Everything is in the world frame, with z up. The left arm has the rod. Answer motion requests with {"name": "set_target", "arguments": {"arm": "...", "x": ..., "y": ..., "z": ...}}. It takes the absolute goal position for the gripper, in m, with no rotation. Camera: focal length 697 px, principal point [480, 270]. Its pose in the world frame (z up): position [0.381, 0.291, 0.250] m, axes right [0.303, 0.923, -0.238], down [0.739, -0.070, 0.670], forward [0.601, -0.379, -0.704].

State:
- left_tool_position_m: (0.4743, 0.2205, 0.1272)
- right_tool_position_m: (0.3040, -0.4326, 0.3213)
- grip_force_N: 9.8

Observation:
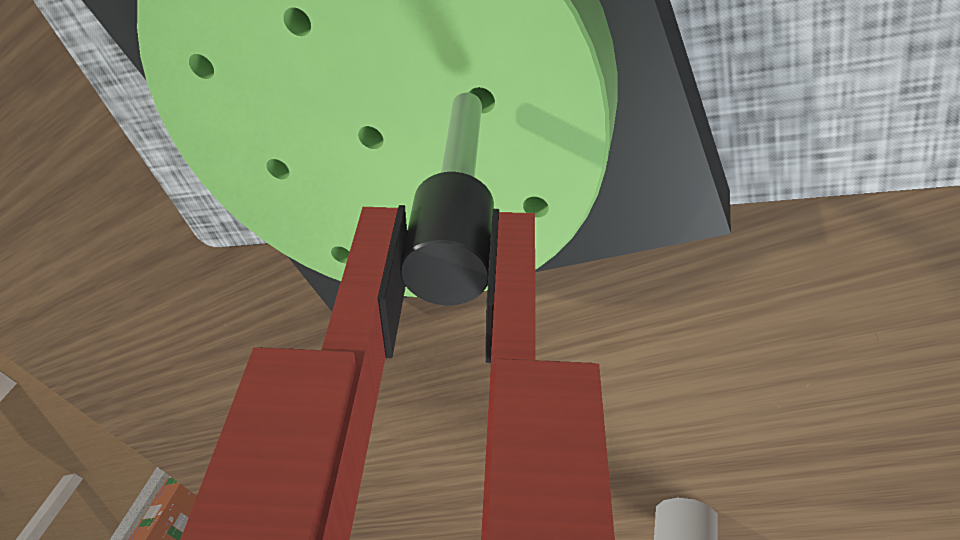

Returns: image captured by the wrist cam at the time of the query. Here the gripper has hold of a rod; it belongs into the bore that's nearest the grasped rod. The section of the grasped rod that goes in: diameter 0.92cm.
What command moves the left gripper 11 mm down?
{"name": "set_target", "arguments": {"arm": "left", "x": 0.4743, "y": 0.2205, "z": 0.1162}}

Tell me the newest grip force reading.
9.8 N

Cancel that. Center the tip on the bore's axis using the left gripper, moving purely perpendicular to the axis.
{"name": "set_target", "arguments": {"arm": "left", "x": 0.4788, "y": 0.2207, "z": 0.1272}}
